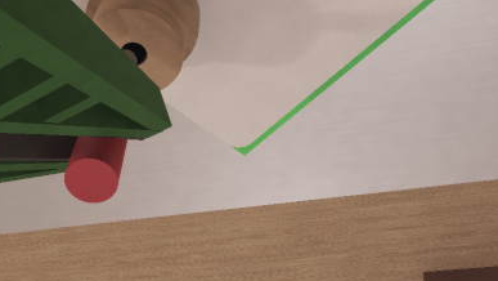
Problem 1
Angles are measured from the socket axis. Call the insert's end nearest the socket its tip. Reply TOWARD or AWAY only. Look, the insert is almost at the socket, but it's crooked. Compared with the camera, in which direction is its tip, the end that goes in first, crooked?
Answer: AWAY

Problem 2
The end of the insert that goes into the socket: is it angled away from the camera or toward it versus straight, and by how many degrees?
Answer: Away from the camera, 9°

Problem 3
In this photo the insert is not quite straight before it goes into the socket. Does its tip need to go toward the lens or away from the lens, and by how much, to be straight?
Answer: Toward the lens, 9°

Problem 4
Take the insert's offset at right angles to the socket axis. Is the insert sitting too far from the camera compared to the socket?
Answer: No

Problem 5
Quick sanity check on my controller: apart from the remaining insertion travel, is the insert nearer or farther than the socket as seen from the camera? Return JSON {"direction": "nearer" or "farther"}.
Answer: {"direction": "nearer"}

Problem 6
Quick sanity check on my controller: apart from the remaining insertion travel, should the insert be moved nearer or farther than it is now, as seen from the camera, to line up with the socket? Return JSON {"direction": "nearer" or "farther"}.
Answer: {"direction": "farther"}

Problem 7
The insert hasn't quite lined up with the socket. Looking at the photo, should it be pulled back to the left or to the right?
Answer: It should be pulled back to the right.
